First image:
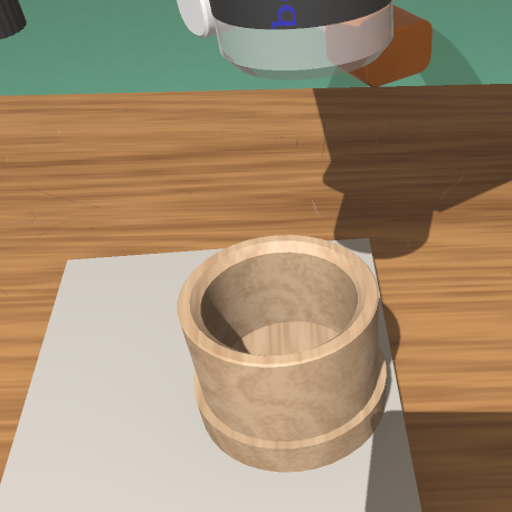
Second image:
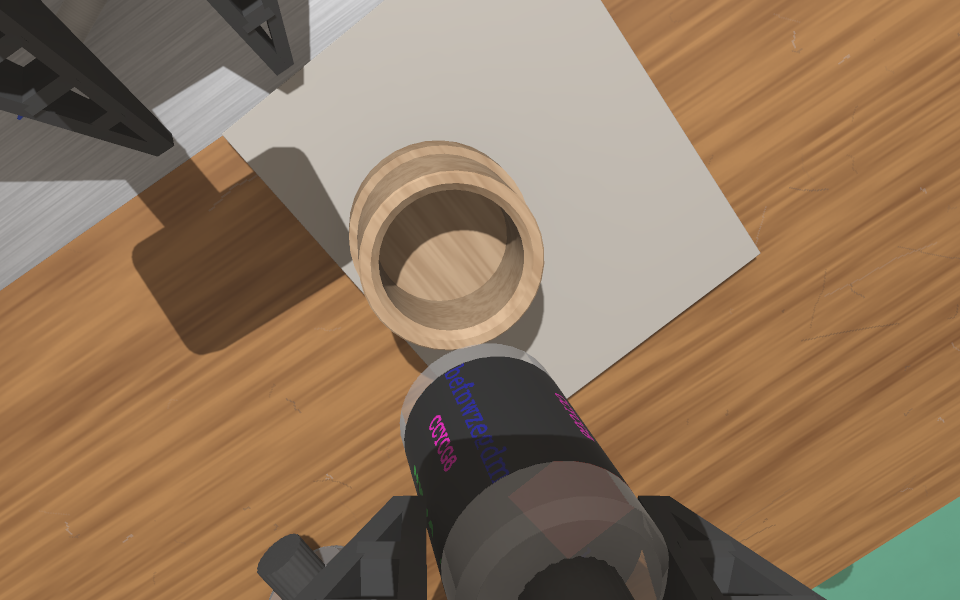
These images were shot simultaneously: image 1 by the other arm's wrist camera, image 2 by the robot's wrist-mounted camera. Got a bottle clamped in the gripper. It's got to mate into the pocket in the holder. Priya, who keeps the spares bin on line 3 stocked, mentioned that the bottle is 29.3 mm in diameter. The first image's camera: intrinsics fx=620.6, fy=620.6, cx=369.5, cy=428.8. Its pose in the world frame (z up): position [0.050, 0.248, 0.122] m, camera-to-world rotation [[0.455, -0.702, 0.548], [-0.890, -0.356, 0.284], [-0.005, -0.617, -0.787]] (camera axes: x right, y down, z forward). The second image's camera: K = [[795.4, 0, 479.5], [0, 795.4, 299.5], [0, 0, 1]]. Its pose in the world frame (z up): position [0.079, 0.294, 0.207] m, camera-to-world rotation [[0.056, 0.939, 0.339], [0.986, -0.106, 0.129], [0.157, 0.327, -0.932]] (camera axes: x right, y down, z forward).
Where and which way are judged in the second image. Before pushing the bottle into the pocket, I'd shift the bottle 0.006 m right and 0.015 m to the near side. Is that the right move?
No. Swing the bottle's rear end 3.6° left and 3.7° to the near side, pivoting on its leading end. Then make that move, and push it straight in.
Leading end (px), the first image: x=308, y=53
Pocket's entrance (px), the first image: x=278, y=293
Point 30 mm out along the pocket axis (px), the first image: x=257, y=155
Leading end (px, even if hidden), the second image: x=477, y=411
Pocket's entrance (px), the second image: x=453, y=264
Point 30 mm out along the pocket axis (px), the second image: x=473, y=309
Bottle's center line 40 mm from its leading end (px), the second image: x=545, y=553
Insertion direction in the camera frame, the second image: [-0.16, -0.33, 0.93]
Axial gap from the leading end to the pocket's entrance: 0.041 m
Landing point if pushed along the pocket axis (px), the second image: x=450, y=330
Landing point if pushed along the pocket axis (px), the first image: x=323, y=254

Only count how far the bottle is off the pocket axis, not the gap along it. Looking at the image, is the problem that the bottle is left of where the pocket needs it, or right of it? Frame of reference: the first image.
It's right of it.

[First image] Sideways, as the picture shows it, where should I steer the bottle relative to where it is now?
Further left
